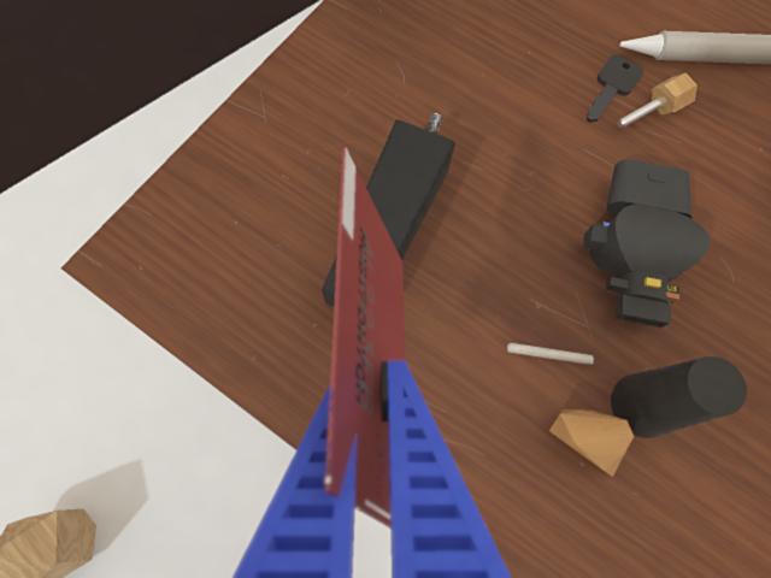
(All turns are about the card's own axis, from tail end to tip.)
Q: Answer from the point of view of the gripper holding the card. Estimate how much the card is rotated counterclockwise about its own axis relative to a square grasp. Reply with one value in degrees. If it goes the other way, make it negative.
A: +18
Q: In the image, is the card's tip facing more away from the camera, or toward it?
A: Away
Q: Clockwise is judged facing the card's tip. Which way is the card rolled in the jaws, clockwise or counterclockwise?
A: Clockwise
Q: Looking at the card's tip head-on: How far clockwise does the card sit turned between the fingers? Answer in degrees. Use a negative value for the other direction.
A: +18
